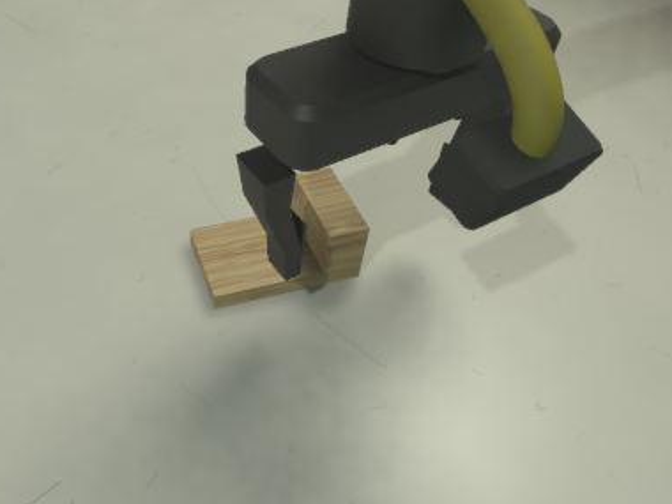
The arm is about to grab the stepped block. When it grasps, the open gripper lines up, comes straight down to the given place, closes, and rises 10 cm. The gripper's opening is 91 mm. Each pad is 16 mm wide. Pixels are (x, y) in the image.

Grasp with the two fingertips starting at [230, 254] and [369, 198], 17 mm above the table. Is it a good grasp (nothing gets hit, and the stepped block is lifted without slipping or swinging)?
Yes.
